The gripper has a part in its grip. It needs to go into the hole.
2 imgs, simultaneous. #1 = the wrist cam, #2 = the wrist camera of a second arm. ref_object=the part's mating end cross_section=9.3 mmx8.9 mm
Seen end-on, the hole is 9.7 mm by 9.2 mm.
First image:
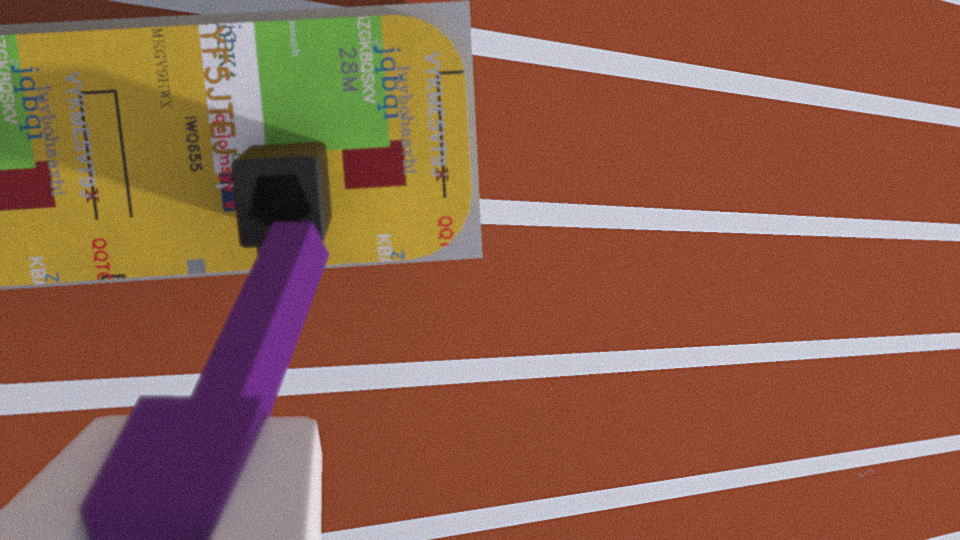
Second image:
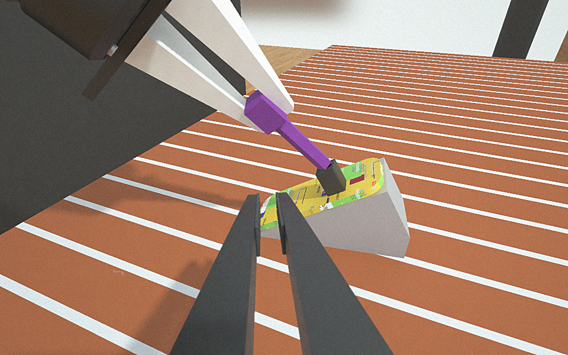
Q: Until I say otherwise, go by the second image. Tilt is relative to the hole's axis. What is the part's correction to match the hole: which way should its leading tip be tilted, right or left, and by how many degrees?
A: Left, 15 degrees

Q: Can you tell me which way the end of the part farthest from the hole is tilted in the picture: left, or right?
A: Left

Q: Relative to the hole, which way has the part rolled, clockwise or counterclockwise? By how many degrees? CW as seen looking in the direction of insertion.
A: 0°

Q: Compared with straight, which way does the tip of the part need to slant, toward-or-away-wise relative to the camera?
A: Toward the camera

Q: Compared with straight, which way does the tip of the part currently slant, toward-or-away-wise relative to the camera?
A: Away from the camera

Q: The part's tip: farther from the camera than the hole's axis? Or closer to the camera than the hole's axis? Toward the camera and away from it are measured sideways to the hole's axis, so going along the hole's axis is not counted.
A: Closer

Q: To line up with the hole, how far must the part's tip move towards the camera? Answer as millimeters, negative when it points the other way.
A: -6

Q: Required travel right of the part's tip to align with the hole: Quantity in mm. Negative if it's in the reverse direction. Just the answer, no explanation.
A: -1
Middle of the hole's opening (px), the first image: x=278, y=202
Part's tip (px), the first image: x=296, y=245
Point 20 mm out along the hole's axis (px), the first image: x=261, y=229
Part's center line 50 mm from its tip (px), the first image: x=194, y=487
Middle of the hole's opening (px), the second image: x=325, y=166
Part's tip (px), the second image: x=324, y=164
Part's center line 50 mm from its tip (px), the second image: x=268, y=112
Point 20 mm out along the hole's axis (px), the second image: x=310, y=140
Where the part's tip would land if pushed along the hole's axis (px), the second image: x=327, y=169
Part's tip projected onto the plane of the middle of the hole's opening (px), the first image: x=299, y=239

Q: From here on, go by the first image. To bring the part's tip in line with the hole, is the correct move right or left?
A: Left
